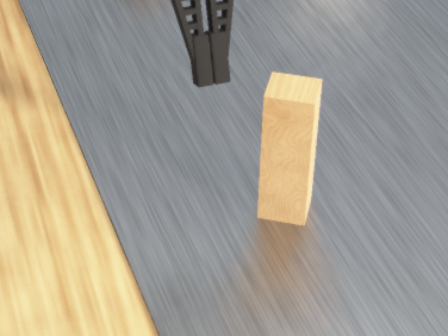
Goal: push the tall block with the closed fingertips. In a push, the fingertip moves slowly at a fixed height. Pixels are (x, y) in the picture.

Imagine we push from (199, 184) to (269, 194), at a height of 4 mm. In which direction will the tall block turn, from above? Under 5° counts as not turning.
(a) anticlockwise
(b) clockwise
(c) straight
b
